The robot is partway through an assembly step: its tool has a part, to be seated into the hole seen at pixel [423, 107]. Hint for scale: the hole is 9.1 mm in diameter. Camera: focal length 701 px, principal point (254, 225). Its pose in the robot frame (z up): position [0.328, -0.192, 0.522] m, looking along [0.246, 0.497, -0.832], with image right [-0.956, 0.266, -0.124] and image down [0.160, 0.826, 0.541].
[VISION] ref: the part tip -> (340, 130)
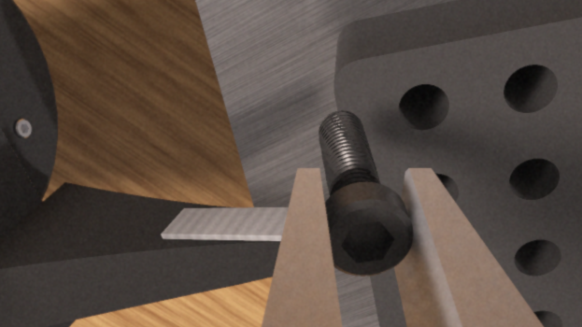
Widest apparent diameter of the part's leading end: 44 px
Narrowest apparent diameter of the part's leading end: 39 px
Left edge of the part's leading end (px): (318, 133)
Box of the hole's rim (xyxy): [398, 84, 449, 130]
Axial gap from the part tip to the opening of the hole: 9.4 mm
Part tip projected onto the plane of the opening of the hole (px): (341, 108)
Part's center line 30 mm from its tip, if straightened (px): (335, 222)
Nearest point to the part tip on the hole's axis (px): (428, 129)
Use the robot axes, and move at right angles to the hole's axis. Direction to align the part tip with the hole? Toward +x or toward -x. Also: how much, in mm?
-x, 14.6 mm
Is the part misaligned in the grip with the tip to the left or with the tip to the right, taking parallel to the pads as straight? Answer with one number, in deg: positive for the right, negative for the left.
0
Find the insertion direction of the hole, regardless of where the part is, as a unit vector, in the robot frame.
[0.00, 0.00, -1.00]
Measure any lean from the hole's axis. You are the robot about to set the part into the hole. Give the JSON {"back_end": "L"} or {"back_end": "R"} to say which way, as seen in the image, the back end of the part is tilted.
{"back_end": "R"}
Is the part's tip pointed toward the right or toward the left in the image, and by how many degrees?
Toward the left, 7°
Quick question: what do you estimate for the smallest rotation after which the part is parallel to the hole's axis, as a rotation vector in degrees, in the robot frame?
[2, 7, 0]
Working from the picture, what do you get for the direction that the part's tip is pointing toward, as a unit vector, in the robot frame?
[0.12, -0.03, -0.99]
